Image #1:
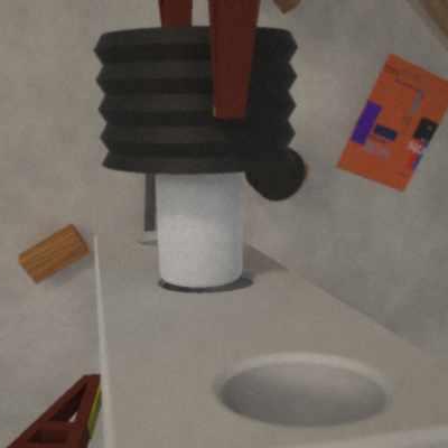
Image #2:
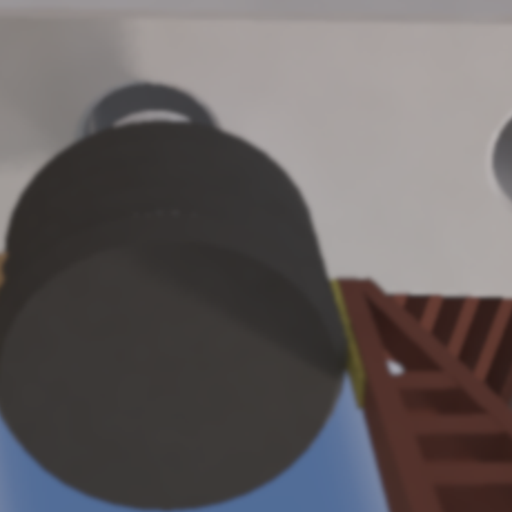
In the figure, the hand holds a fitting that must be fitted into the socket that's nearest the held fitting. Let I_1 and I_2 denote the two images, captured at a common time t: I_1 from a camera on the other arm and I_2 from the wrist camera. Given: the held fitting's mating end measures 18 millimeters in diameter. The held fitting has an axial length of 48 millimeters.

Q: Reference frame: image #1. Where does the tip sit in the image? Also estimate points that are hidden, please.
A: [200, 274]
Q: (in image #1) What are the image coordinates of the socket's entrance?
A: [207, 280]
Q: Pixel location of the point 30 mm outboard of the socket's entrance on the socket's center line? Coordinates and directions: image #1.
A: [202, 140]
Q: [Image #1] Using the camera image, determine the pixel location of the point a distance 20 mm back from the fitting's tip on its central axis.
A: [198, 182]
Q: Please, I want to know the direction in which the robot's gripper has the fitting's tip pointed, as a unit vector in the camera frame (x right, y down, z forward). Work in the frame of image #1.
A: [0.02, 0.95, 0.31]
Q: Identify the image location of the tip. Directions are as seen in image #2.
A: [154, 164]
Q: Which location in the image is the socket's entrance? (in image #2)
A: [149, 148]
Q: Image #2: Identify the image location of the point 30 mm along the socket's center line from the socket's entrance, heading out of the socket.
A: [132, 266]
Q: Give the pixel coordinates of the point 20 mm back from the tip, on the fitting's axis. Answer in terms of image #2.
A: [159, 239]
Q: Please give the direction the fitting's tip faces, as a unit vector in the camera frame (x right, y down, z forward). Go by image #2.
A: [0.00, -0.42, 0.91]
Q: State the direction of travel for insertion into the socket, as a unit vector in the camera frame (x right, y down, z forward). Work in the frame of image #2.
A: [0.09, -0.42, 0.90]
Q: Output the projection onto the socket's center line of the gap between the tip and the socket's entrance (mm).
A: 2
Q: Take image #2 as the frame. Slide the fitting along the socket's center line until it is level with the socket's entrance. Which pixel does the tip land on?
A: [155, 158]
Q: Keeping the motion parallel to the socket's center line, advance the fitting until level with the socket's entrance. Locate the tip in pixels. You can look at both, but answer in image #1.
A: [201, 281]
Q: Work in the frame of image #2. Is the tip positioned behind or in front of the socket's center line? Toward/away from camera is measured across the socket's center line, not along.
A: Behind
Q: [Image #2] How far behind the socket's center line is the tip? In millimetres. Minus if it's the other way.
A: 2
